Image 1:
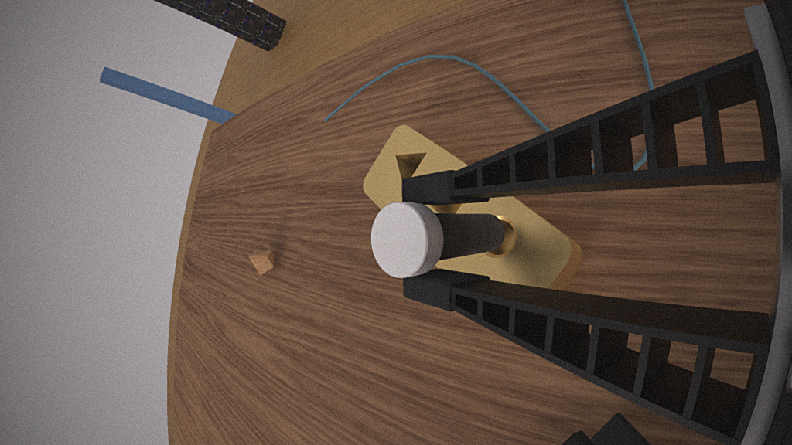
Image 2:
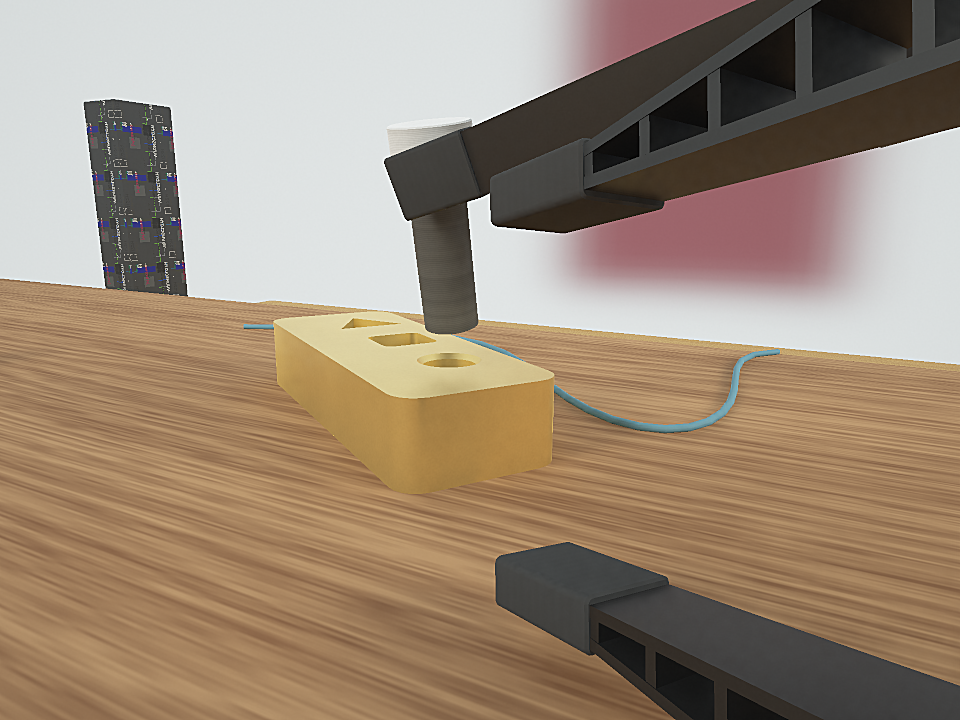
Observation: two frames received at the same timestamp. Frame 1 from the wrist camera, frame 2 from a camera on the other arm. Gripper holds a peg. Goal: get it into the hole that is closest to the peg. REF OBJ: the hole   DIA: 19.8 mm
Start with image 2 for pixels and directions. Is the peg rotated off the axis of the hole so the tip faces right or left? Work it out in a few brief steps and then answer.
Tip at (451, 324)
50 mm back along its center line: (435, 183)
If it were straight, that would be at (451, 181)
The difference has a component of 15.1 px left
At about 2.97 px/mm, that's 15.1 / 2.97 = 5.1 mm
Its tail end leans asin(5.1 / 50) = 6° that way, so its tip points right
Answer: Right
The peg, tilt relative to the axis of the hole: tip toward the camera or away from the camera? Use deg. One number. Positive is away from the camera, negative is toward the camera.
11
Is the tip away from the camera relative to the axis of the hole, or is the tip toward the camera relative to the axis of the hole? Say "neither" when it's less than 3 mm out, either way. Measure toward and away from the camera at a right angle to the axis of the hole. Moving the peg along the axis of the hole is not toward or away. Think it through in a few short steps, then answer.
Image 2: tip at (451, 324), hole at (449, 359)
Image 1: tip at (487, 232), hole at (497, 236)
Let g be the gap along the axis, d the offset away from image 2's camera, and s the offset to the right in image 2
s ≈ 1.0 mm
In image 2 it looks 12.8 mm out along the axis: 0.97 g + 0.23 d = 12.8
In image 1 it looks -0.3 mm across the axis (down is positive): -0.7 d - 0.72 s = -0.3
Solving: g = 13.3 mm, d = -0.6 mm
Answer: neither
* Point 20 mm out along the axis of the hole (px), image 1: (479, 230)
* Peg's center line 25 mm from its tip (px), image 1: (462, 234)
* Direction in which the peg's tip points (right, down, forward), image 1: [0.68, -0.02, 0.74]
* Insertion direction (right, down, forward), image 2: [-0.01, 0.97, 0.23]
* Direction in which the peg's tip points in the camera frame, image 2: [0.09, 0.91, 0.40]
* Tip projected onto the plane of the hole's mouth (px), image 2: (451, 360)
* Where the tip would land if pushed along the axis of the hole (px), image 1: (498, 236)
